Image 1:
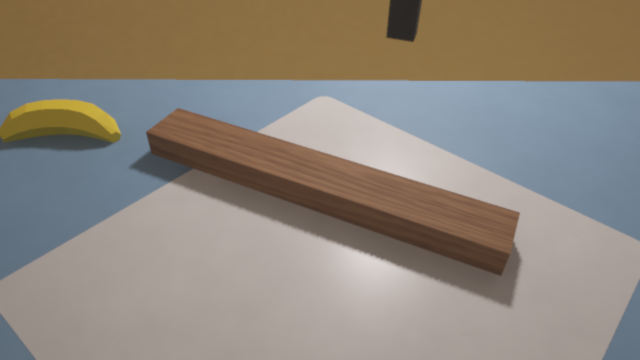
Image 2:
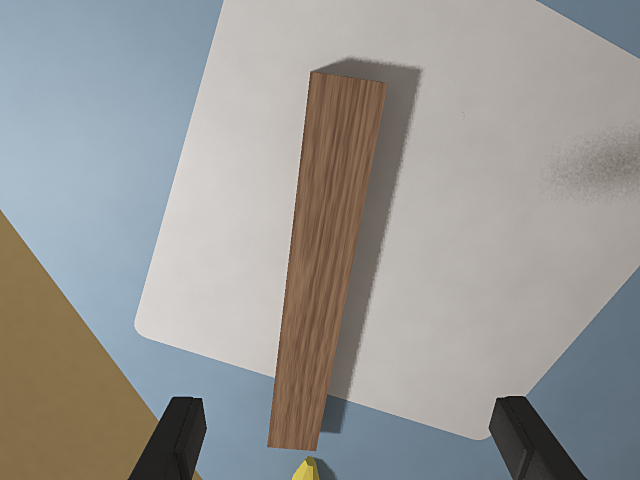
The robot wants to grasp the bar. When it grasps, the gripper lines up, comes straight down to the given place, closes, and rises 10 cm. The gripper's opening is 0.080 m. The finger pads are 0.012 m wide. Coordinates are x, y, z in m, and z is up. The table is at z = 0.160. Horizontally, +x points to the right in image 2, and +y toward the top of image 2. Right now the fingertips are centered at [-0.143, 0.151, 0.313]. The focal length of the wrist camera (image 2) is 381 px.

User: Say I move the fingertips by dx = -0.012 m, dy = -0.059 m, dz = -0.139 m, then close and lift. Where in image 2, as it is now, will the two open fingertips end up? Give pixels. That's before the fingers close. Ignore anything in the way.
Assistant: [252, 304] and [371, 305]

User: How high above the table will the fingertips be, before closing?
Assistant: 0.014 m

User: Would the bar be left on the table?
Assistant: No.

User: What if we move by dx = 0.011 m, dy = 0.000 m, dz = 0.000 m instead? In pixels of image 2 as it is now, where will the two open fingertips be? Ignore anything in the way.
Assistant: [243, 412] and [529, 411]

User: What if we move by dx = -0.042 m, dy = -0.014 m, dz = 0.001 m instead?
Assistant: [61, 452] and [339, 451]
